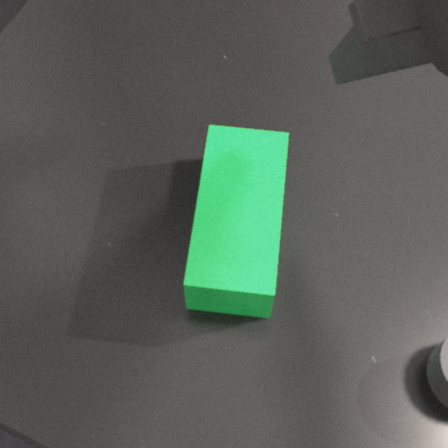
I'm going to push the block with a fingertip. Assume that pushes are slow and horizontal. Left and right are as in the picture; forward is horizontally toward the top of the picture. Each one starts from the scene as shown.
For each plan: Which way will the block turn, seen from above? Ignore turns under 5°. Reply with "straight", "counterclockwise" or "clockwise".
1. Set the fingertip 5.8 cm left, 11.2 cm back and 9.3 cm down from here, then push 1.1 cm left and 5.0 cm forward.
clockwise
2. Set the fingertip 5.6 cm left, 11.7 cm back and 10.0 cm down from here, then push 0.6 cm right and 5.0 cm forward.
straight
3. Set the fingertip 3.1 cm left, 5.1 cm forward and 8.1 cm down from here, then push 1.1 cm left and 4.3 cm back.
straight
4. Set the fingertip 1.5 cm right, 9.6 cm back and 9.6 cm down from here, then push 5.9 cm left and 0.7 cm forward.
clockwise
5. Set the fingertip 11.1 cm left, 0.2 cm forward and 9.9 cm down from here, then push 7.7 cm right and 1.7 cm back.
clockwise
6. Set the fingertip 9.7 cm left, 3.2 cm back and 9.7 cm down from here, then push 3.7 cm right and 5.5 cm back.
counterclockwise
